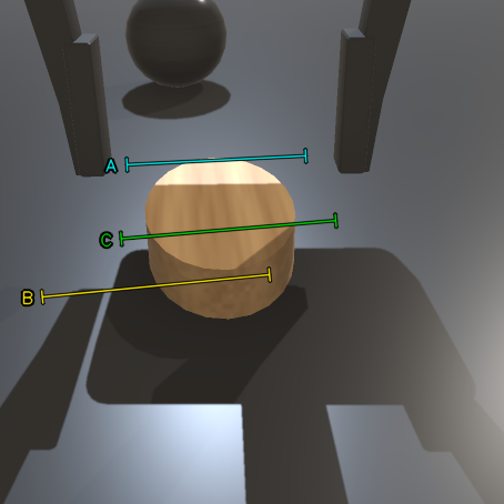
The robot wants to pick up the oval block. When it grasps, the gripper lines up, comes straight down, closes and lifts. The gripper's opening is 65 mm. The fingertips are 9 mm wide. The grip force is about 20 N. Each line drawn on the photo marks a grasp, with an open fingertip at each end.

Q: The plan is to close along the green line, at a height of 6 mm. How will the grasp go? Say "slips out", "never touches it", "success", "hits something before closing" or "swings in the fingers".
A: success
